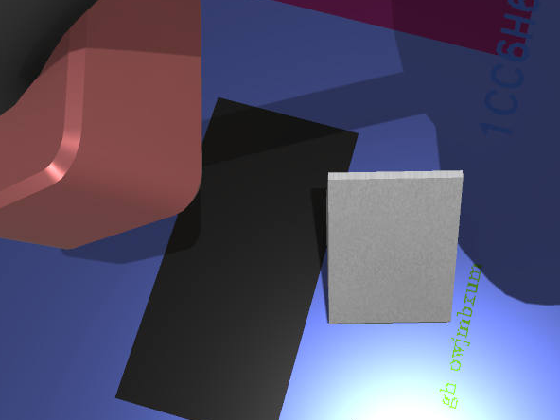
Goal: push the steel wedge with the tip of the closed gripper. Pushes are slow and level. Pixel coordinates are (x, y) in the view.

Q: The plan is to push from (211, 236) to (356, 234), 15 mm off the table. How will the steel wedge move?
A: It slides along with almost no turn.
